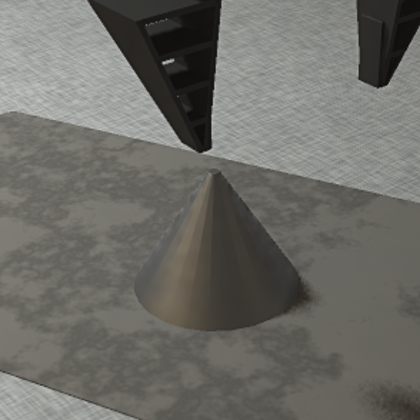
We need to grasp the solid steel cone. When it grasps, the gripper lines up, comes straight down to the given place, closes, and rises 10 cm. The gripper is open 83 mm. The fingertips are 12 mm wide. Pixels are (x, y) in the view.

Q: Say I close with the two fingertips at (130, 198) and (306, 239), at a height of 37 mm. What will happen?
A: It slips out of the fingers as they lift.
